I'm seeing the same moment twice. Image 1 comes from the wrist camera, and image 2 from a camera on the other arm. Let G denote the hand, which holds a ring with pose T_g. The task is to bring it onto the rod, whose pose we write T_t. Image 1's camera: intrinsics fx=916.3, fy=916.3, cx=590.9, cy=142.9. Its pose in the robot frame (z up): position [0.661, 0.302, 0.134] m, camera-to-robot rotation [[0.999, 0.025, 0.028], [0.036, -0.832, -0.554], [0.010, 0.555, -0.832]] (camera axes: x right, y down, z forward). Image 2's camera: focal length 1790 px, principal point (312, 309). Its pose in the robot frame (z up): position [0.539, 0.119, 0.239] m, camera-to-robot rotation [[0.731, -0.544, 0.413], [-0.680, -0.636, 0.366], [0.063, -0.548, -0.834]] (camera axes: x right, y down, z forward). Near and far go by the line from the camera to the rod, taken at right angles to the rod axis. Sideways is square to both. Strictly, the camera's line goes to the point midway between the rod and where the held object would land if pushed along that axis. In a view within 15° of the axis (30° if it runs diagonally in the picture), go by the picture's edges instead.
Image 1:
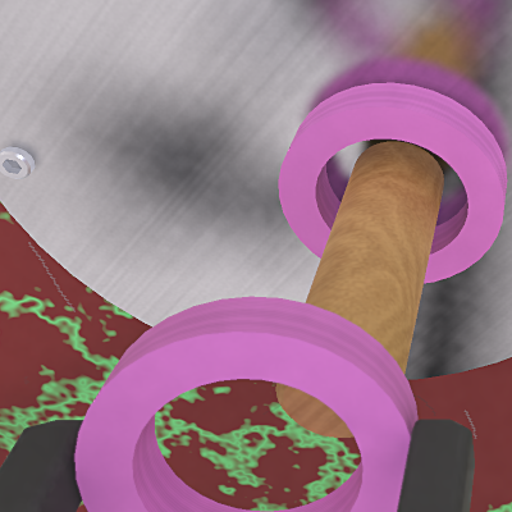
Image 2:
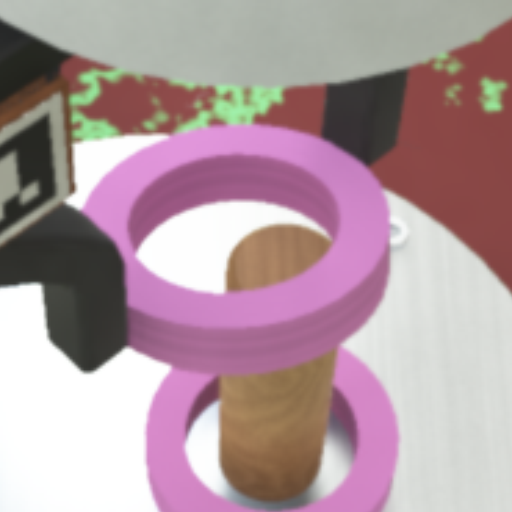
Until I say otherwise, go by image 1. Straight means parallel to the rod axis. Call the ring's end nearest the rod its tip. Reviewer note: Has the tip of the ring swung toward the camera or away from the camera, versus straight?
The tip has swung 14.3° away from the camera.
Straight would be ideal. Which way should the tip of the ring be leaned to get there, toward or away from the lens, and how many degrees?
Toward the lens, 14.3°
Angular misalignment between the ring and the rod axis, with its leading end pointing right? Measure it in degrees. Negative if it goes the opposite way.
-1.3
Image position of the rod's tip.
(335, 404)
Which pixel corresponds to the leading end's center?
(264, 429)
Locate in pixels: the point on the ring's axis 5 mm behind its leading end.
(255, 456)
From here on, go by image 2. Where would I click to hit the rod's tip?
(287, 267)
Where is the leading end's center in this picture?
(236, 268)
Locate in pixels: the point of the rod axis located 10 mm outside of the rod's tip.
(291, 220)
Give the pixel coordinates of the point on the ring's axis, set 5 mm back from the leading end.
(235, 237)
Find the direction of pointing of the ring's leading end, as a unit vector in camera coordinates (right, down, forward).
[0.02, 0.73, 0.68]
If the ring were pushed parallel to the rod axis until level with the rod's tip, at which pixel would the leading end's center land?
(235, 291)
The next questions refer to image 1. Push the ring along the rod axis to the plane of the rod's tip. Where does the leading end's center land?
(275, 396)
